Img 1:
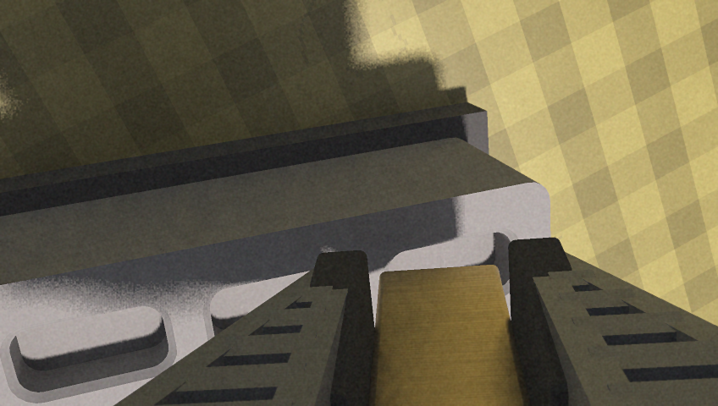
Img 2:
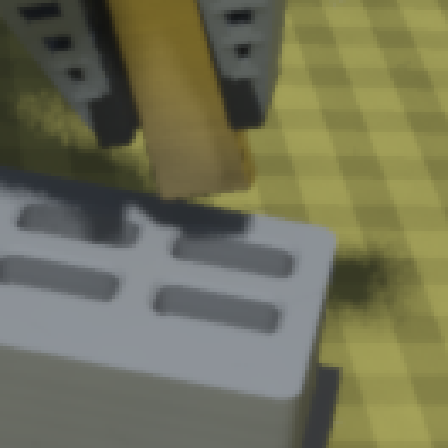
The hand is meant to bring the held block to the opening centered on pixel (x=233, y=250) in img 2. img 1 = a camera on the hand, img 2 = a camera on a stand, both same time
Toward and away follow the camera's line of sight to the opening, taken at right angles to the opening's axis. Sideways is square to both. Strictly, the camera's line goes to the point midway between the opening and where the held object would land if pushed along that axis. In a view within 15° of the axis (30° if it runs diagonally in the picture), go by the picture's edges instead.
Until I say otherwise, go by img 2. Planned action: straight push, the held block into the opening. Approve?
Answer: Not yet. Tilt the held block's tail end 20.0 deg to the right, pivoting on its tip. Shift the held block 5 mm to the right and 4 mm toward the viewer. Then push it straight in.
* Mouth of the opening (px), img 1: [454, 273]
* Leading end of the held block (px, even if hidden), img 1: [439, 283]
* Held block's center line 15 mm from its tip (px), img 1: [443, 341]
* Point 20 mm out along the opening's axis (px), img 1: [516, 334]
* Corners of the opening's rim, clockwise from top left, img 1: [389, 257], [513, 231], [515, 288], [394, 315]
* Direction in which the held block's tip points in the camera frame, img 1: [0.06, -0.35, 0.93]
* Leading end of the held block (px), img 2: [209, 190]
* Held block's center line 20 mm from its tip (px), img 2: [180, 82]
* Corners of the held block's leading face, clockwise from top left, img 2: [170, 189], [252, 178], [249, 190], [166, 201]
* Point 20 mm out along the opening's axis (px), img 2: [247, 144]
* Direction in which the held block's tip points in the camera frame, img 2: [0.23, 0.93, 0.30]
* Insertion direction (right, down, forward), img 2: [-0.11, 0.93, 0.35]
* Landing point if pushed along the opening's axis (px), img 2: [204, 233]
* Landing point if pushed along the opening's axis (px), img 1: [417, 261]
